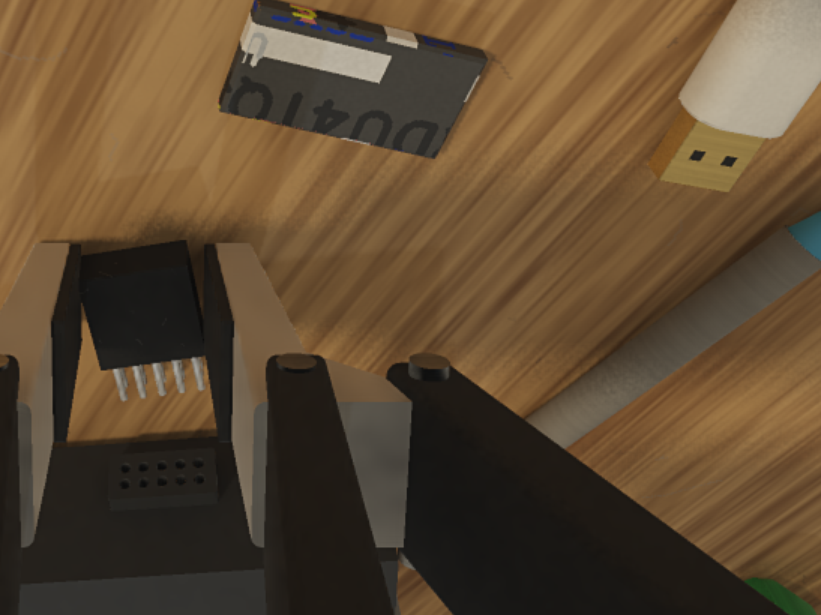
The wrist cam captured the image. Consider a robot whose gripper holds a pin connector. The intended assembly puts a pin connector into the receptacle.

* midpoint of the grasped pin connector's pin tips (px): [162, 386]
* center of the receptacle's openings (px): [162, 473]
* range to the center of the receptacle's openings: 19.5 cm
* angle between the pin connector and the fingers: 75°
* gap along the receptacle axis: 20.2 mm
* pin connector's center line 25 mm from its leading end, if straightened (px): [147, 285]
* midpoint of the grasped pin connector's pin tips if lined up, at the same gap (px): [150, 402]
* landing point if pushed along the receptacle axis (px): [173, 457]

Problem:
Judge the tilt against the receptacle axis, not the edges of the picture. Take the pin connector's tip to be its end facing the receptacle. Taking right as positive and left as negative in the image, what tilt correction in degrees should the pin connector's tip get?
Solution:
-4°

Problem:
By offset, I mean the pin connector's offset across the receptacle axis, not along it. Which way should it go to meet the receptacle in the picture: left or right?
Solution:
Left

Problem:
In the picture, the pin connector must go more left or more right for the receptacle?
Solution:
More left

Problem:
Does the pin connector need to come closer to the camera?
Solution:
Yes.

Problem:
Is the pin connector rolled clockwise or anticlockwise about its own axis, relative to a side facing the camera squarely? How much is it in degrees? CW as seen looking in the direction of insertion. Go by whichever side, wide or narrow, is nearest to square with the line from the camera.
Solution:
clockwise, 9°

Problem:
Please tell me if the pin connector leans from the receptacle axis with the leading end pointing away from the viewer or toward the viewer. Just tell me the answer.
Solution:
toward
